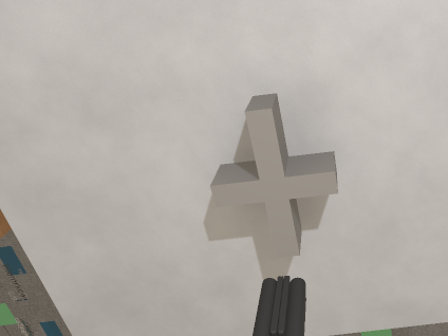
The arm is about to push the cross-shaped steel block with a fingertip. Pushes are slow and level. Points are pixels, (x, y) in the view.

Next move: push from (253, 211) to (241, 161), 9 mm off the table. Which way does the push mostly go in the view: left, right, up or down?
up

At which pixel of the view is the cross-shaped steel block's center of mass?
(276, 178)

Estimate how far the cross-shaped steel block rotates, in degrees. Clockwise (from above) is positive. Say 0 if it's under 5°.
28
